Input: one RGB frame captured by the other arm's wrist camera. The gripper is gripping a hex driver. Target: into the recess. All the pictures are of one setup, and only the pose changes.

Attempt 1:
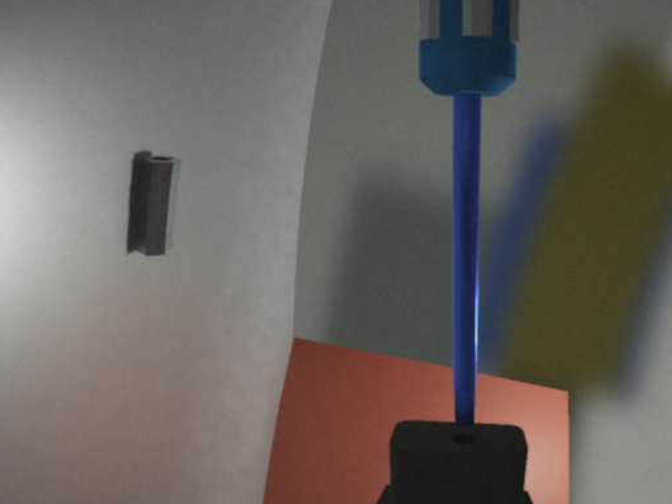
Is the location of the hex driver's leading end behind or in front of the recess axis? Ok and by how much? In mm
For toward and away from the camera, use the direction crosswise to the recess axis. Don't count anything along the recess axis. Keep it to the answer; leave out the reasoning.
behind, 0.2 mm
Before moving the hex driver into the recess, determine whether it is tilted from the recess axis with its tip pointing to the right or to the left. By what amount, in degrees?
right, 2 degrees
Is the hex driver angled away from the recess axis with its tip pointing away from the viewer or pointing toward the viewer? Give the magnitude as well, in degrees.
away, 12 degrees
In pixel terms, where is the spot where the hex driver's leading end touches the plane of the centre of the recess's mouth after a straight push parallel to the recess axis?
(463, 437)
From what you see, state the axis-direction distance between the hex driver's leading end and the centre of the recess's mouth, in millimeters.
4.2 mm

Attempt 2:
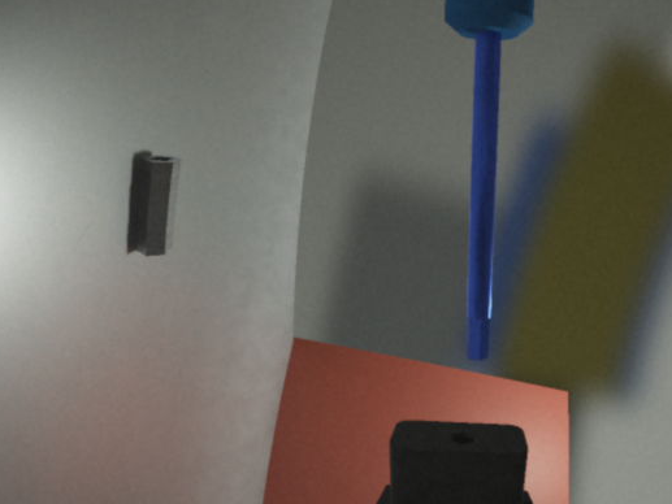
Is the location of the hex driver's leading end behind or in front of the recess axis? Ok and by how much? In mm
behind, 2.7 mm
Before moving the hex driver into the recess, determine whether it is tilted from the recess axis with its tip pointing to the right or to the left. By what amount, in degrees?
right, 1 degree
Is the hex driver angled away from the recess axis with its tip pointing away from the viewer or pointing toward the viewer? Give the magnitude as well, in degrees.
away, 9 degrees
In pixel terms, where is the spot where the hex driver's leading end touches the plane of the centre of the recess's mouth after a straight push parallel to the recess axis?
(472, 434)
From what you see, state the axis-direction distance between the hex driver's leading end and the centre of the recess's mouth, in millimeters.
19.7 mm

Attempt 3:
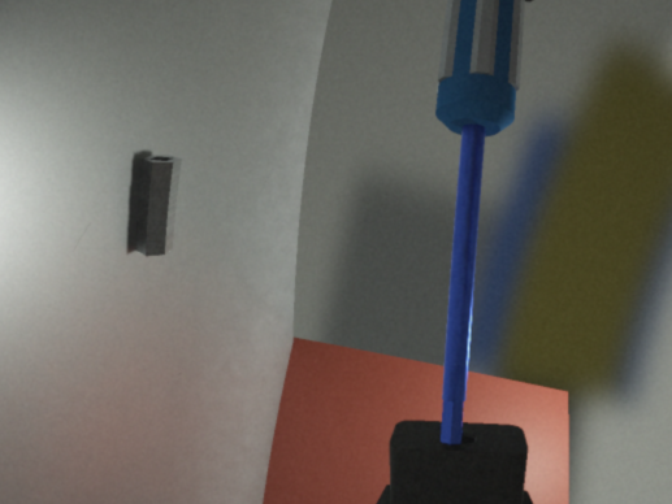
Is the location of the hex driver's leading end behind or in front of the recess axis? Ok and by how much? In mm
in front, 5.7 mm
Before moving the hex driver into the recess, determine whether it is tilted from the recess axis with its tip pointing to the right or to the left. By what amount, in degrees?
left, 1 degree
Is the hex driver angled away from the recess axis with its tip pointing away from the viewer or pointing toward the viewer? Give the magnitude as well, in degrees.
toward, 9 degrees
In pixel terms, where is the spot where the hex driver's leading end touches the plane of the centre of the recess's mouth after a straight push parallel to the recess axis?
(450, 447)
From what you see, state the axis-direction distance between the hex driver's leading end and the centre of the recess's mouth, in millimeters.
1.3 mm

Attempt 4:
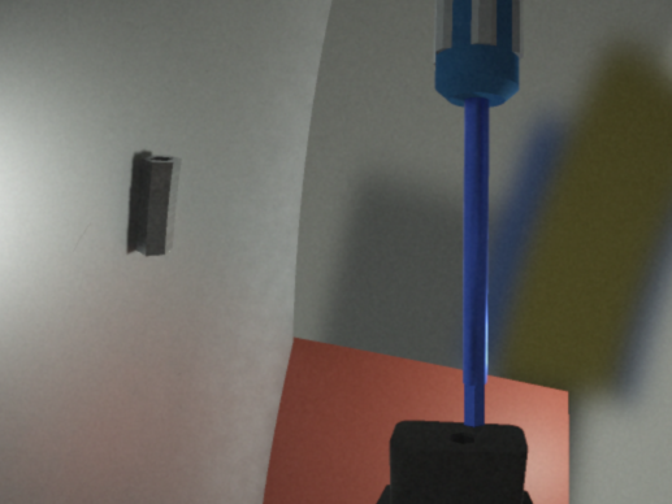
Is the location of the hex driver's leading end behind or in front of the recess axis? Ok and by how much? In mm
in front, 3.2 mm
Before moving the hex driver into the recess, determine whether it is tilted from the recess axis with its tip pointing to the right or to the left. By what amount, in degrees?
right, 3 degrees
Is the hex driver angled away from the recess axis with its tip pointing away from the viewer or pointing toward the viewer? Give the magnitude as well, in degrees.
toward, 1 degree
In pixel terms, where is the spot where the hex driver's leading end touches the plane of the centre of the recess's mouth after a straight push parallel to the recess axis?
(473, 443)
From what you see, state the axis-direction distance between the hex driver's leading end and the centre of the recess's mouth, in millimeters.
5.2 mm

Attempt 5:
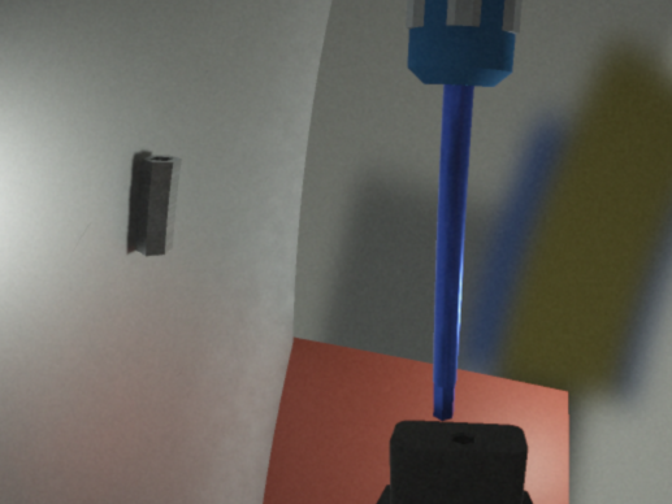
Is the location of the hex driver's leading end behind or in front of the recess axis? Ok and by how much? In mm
behind, 0.4 mm
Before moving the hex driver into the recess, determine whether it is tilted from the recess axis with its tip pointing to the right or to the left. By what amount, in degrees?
0 degrees
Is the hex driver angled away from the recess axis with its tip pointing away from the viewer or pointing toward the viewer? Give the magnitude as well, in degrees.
away, 18 degrees
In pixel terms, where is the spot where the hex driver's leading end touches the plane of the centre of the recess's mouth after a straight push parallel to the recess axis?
(442, 436)
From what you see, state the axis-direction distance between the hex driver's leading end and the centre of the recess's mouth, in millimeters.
5.6 mm

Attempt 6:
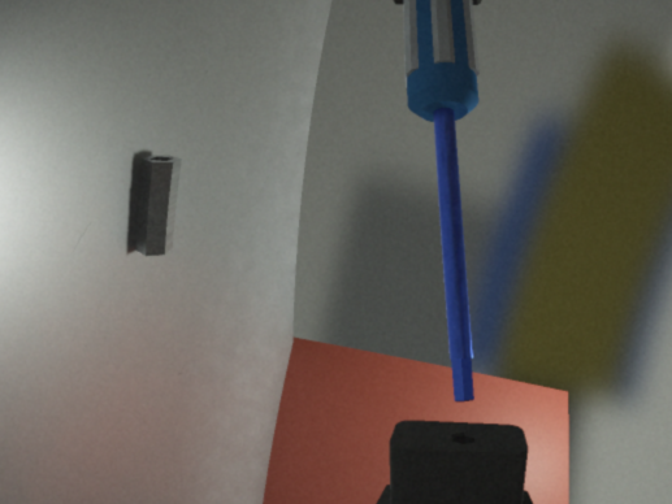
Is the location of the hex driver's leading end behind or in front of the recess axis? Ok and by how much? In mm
0.0 mm
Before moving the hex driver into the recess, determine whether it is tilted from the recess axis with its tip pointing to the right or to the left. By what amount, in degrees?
right, 7 degrees
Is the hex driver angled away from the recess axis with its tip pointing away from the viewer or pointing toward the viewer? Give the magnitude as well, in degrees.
toward, 14 degrees
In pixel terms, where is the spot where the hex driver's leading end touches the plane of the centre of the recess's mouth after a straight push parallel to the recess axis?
(462, 438)
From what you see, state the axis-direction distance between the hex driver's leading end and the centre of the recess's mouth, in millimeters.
9.7 mm
